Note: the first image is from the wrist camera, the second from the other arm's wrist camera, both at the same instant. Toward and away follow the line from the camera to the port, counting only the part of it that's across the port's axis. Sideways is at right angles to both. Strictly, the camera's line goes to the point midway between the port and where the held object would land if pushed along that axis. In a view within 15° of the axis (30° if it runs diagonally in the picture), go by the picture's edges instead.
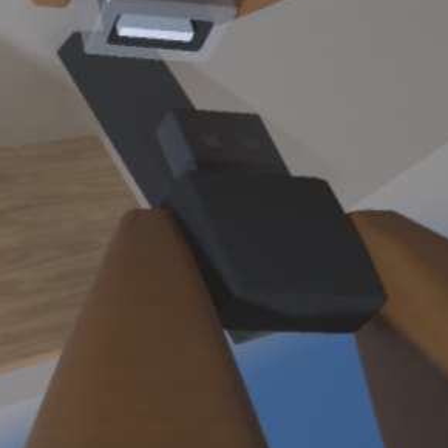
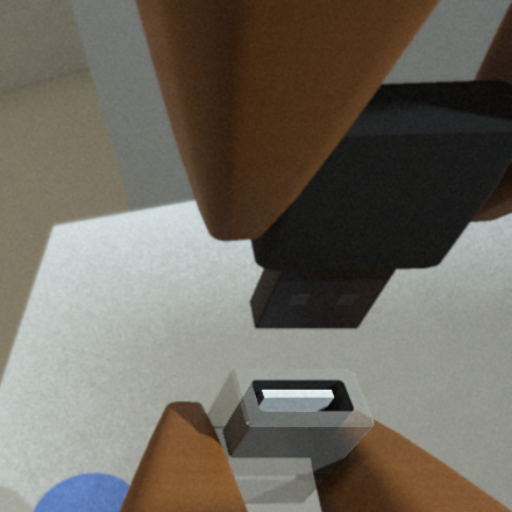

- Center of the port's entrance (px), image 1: [159, 33]
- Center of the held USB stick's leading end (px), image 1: [206, 122]
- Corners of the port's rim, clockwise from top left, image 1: [118, 13], [215, 21], [199, 52], [105, 44]
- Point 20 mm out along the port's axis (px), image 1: [190, 146]
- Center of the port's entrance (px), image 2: [302, 395]
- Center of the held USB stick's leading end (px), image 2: [302, 315]
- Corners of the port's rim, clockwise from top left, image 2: [250, 379], [342, 379], [355, 411], [260, 411]
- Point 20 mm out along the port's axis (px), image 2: [377, 291]
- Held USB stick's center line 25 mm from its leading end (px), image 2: [392, 146]
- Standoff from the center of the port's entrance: 0.0128 m
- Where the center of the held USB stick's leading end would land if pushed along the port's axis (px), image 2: [262, 378]
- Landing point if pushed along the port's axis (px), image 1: [186, 52]
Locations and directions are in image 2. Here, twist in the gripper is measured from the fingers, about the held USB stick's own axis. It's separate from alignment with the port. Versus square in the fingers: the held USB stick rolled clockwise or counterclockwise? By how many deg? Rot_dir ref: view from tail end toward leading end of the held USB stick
Clockwise, 9.6 deg
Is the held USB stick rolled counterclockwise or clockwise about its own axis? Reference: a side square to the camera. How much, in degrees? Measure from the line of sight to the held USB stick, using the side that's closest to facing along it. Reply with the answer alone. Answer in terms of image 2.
Counterclockwise, 30.5 deg
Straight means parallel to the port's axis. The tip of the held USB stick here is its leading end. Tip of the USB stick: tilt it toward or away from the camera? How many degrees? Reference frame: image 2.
Toward, 6.4°
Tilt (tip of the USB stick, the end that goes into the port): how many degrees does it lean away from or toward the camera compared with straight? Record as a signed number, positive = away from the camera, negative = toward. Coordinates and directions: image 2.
6.4°
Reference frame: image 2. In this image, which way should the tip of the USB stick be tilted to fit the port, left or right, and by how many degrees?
Left, 2.4 degrees
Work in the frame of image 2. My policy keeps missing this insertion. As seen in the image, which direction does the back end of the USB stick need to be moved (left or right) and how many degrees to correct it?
Right, 2.4 degrees
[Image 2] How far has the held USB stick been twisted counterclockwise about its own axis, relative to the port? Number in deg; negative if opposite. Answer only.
-4.4
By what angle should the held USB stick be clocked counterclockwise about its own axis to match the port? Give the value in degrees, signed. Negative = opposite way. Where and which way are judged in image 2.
4.4
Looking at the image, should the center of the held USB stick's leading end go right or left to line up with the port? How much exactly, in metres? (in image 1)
Left, 0.0025 m
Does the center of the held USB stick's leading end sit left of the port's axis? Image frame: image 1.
No
